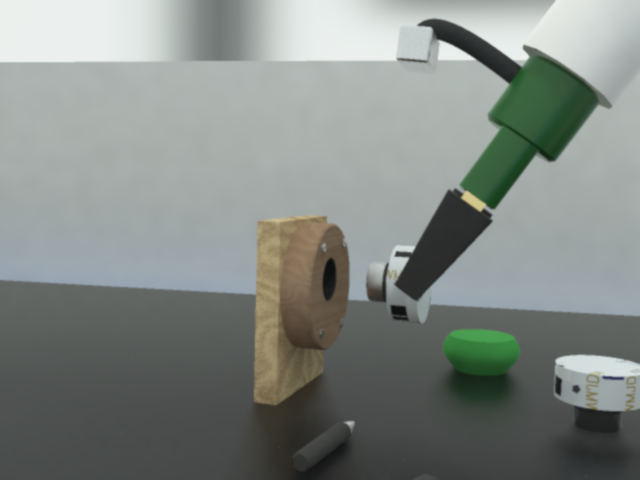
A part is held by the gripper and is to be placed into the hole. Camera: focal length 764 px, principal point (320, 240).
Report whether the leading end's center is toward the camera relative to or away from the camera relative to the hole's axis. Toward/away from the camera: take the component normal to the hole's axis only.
Away
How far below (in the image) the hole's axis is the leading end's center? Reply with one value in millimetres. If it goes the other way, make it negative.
-0.9
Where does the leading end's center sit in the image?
(371, 281)
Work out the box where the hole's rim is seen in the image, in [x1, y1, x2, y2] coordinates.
[323, 259, 336, 300]
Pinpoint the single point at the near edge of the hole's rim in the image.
(323, 279)
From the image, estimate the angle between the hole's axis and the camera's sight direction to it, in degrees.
72°
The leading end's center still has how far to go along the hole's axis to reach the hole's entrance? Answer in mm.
23.7 mm
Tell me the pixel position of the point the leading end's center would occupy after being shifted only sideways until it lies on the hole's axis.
(362, 282)
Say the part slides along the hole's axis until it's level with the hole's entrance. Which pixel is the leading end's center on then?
(340, 279)
